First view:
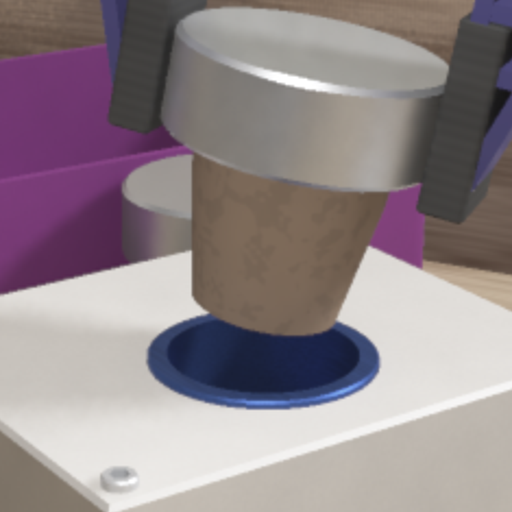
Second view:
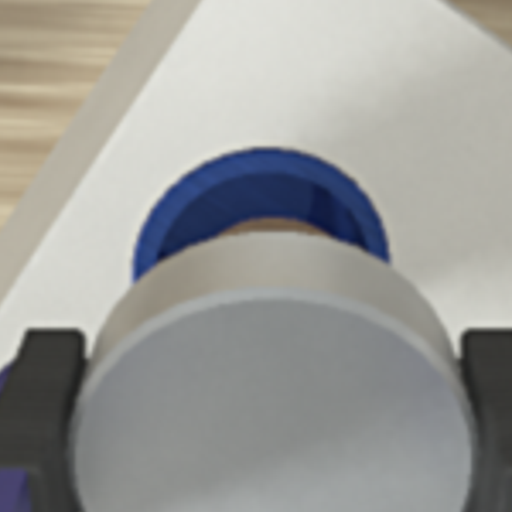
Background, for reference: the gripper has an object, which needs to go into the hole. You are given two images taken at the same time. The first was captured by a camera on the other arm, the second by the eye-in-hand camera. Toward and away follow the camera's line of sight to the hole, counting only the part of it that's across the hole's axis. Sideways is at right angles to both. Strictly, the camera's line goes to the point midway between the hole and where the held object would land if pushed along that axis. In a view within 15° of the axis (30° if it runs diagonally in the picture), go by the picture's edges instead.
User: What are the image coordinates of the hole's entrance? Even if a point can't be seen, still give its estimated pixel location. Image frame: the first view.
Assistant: [262, 352]

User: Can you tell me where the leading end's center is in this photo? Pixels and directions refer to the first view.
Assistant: [263, 303]

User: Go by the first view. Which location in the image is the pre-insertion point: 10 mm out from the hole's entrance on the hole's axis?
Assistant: [263, 298]

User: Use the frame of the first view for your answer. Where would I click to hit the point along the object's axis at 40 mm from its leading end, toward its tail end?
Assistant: [309, 81]

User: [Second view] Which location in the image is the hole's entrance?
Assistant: [263, 276]

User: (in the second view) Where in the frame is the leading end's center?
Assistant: [273, 298]

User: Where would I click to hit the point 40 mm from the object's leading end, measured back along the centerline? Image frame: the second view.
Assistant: [273, 447]

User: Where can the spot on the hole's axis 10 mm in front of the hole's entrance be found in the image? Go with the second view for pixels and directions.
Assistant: [274, 301]

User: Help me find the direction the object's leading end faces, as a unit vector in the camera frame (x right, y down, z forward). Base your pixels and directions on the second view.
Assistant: [0.00, -0.28, 0.96]

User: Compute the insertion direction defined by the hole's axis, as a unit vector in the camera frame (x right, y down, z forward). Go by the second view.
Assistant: [-0.16, -0.22, 0.96]

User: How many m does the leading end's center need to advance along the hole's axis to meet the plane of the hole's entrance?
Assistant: 0.0091 m

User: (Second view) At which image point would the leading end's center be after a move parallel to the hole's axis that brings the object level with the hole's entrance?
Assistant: [263, 276]

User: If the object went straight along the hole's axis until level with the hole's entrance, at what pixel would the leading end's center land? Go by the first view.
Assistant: [262, 352]

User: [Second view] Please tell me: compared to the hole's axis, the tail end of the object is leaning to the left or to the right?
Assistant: left

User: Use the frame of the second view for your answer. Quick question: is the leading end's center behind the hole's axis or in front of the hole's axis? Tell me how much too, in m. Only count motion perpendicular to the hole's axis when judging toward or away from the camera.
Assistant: in front, 0.0001 m
